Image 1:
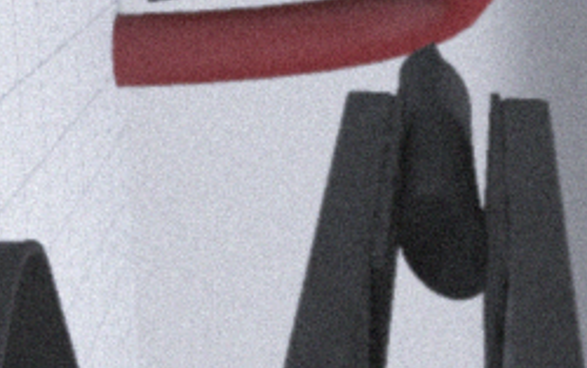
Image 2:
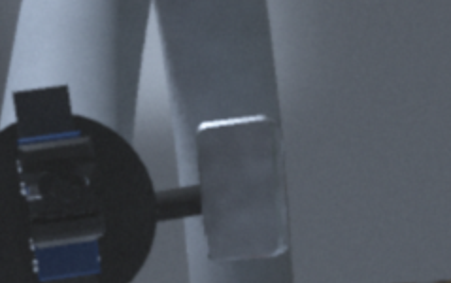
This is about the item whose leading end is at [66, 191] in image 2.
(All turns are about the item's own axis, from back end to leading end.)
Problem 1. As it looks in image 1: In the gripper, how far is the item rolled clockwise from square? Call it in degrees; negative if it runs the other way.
-29

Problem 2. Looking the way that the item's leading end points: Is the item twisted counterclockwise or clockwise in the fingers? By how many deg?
Counterclockwise, 29°

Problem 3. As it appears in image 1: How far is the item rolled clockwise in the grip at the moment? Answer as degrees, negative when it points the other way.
-29

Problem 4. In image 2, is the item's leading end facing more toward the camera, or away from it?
Toward
